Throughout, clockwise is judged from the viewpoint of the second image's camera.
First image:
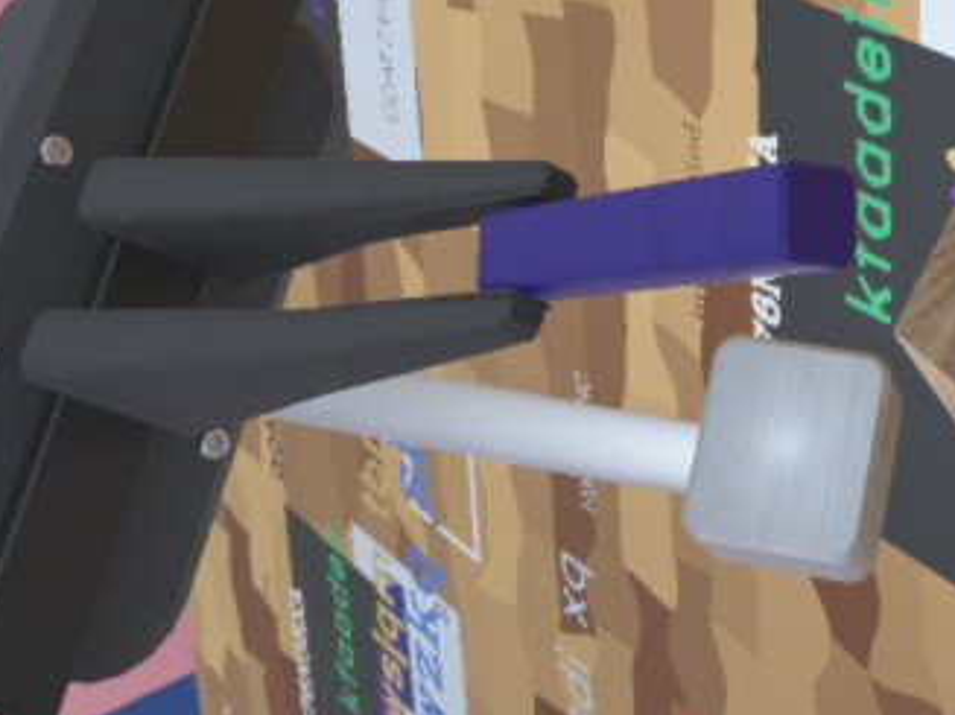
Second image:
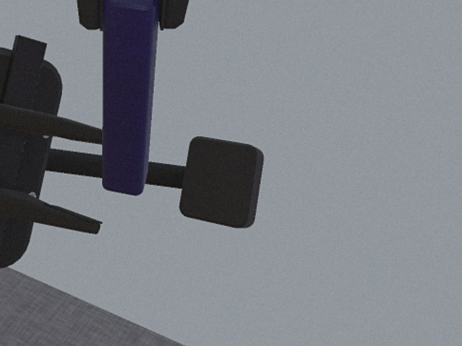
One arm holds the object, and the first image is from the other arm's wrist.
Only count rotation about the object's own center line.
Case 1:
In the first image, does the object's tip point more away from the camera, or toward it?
toward

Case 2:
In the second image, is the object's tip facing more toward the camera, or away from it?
away

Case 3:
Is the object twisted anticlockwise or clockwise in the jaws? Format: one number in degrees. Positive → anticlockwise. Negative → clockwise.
-15

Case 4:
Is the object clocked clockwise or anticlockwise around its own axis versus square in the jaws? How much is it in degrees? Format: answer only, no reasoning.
15° clockwise
